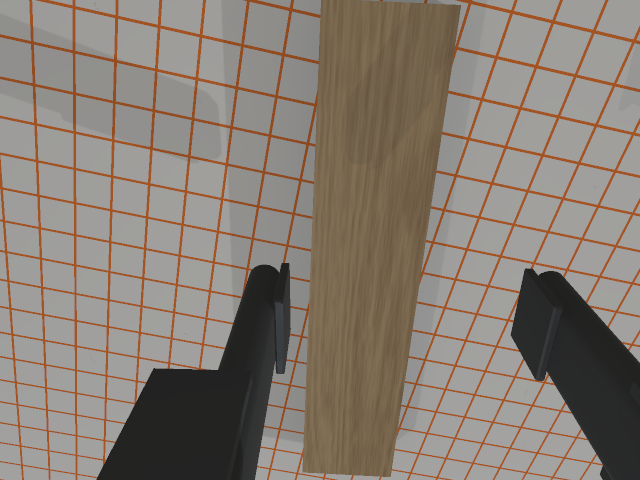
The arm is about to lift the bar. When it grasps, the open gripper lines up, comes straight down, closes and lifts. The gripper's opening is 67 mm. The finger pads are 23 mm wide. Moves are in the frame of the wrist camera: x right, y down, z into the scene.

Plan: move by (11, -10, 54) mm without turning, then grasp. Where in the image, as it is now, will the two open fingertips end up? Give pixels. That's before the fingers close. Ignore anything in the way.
(324, 258) and (489, 261)

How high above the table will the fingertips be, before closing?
3 mm

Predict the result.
A finger hits the bar on the way in.
